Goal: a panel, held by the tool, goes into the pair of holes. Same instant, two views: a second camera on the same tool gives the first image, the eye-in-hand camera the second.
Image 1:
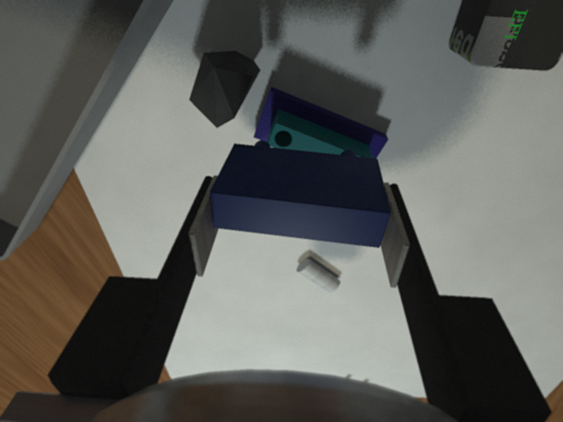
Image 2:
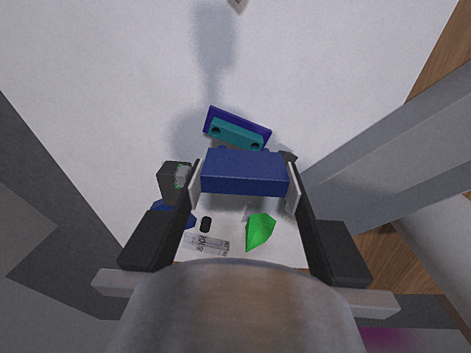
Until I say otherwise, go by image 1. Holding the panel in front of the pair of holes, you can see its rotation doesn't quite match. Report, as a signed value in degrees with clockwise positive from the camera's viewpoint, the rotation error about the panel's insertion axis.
-17.5 degrees
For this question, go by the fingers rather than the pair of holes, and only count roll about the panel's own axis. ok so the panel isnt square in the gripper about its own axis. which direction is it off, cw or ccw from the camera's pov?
cw
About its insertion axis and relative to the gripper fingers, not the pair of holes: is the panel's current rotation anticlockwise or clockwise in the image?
clockwise
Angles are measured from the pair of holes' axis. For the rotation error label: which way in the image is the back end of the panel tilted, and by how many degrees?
Left, 2.3°
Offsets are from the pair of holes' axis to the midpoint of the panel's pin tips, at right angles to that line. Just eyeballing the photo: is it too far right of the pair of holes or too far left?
It's too far left.
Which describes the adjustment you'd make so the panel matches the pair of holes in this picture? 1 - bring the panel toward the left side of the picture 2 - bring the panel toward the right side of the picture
2
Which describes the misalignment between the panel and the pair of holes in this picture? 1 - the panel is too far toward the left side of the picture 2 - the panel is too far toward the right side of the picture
1
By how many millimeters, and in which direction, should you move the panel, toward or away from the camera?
5.9 mm away from the camera
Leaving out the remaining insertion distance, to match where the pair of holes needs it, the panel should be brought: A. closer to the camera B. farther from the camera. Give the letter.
B
